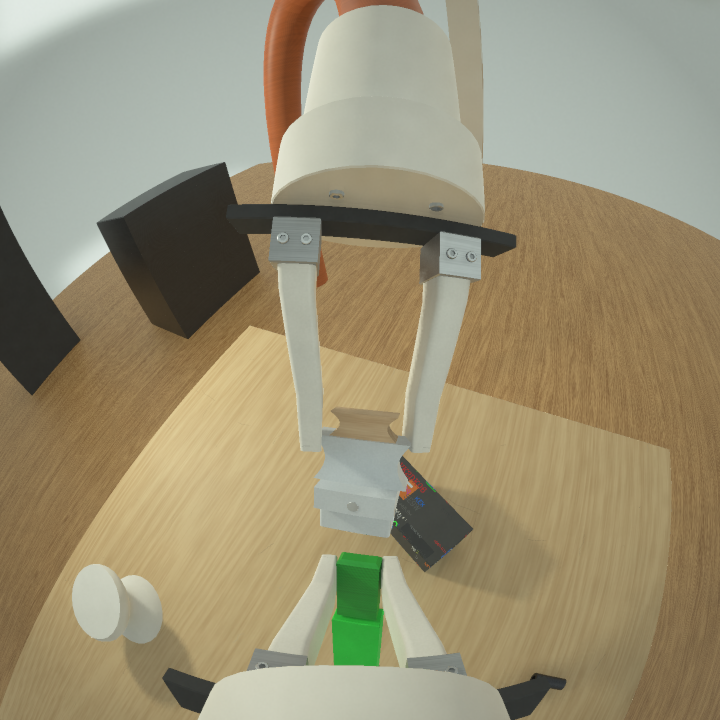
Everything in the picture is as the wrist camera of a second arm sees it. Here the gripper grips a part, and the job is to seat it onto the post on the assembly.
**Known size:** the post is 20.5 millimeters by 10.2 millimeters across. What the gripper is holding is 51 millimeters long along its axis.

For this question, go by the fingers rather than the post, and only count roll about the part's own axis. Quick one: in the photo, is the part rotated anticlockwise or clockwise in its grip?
It's rotated clockwise in its grip.
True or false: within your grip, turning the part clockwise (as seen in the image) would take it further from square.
True
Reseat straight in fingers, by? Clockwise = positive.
-19.1°
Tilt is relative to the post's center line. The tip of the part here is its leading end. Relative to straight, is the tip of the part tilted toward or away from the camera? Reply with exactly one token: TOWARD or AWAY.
AWAY
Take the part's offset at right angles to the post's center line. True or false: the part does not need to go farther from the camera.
False
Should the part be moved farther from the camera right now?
Yes
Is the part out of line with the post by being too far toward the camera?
Yes
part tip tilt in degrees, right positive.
-2.3
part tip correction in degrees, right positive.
2.3
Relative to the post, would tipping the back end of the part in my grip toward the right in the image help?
No
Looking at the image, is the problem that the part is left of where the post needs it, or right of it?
It's left of it.
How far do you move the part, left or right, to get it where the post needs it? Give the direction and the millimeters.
1.0 mm right
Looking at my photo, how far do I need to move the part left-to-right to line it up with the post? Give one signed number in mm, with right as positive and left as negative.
+1.0 mm
